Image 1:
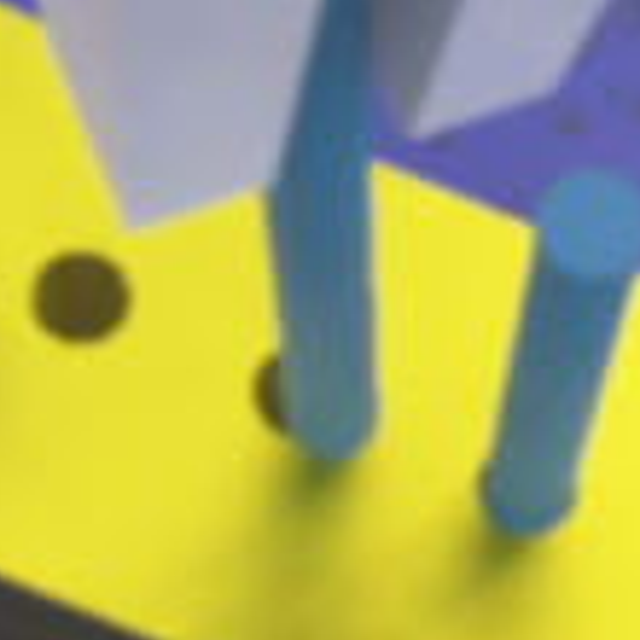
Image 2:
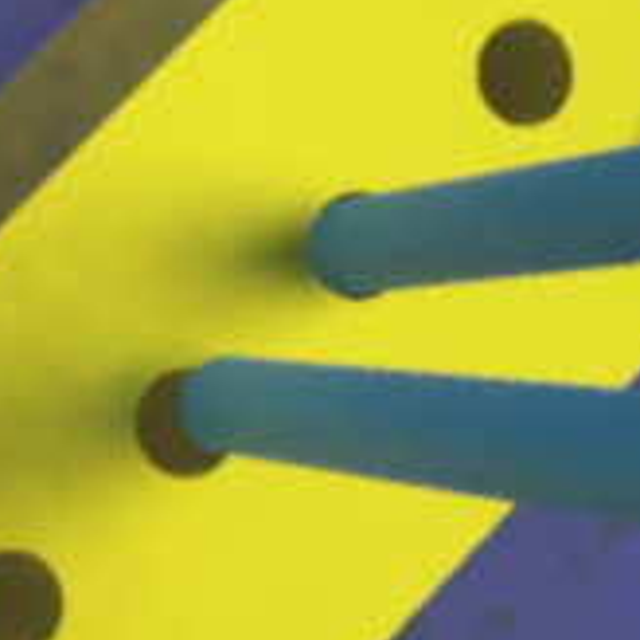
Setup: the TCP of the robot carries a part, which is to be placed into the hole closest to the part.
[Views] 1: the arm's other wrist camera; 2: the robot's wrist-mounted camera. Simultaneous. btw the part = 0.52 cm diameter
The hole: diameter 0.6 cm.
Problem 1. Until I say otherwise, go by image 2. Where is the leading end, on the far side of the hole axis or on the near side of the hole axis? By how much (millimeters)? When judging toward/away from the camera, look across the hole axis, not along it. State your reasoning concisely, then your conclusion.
Image 2: leading end at (225, 404), hole at (186, 423)
Image 1: leading end at (333, 415), hole at (303, 391)
Let g be the gap along the axis, d the offset away from image 2's camera, and s the offset downward in image 2
s ≈ -1.0 mm
In image 2 it looks 2.0 mm out along the axis: 0.41 g + 0.91 d + 0.01 s = 2.0
In image 1 it looks -1.2 mm out along the axis: 0.39 g - 0.83 d - 0.39 s = -1.2
Solving: g = 0.3 mm, d = 2.1 mm
Answer: 2.1 mm to the far side
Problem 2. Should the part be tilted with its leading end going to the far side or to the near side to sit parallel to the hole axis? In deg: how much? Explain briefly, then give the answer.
If it were straight, the part would be seen about 25° from end-on
It's seen about 27° from end-on
Its back end leans 27 - 25 = 2° to the far side, so its leading end points to the near side
Answer: 2° to the far side
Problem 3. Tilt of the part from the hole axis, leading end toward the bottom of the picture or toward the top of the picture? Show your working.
Leading end at (225, 404)
30 mm back along its center line: (556, 446)
If it were straight, that would be at (545, 398)
The difference has a component of 47.8 px toward the bottom of the picture
At about 24.41 px/mm, that's 47.8 / 24.41 = 2.0 mm
Its back end leans asin(2.0 / 30) = 4° that way, so its leading end points toward the top of the picture
Answer: up
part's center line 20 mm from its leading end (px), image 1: (322, 270)
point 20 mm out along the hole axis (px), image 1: (309, 229)
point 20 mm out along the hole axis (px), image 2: (374, 423)
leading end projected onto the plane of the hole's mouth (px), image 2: (222, 404)
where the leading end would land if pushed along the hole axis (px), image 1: (333, 417)
